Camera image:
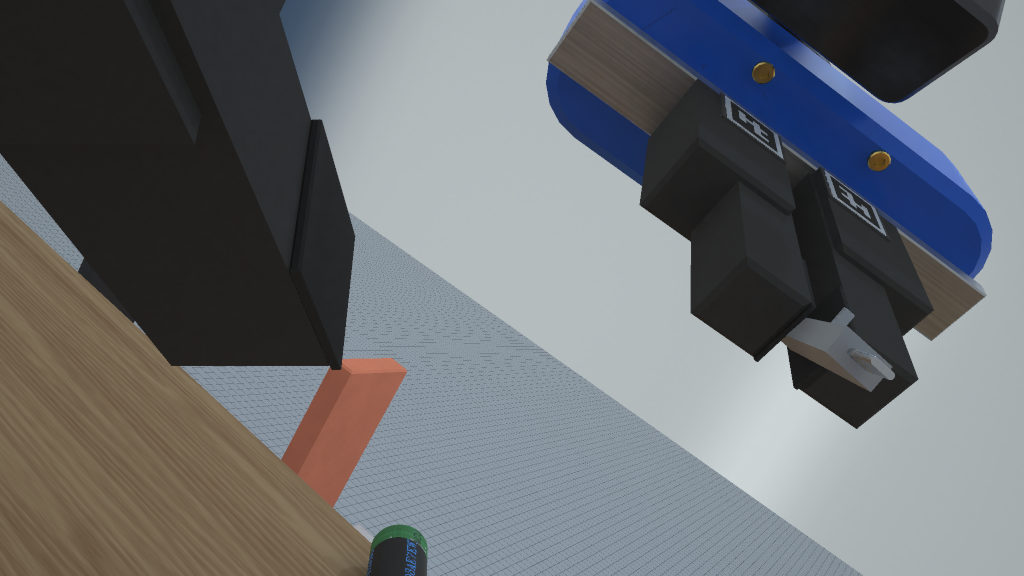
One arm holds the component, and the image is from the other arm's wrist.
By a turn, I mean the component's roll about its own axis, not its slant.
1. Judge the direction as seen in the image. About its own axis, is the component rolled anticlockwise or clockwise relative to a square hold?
Clockwise
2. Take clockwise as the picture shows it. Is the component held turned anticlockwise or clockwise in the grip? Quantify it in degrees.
Clockwise, 6 deg
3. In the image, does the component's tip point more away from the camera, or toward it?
Toward
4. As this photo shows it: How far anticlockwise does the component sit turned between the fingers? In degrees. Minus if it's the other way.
-6
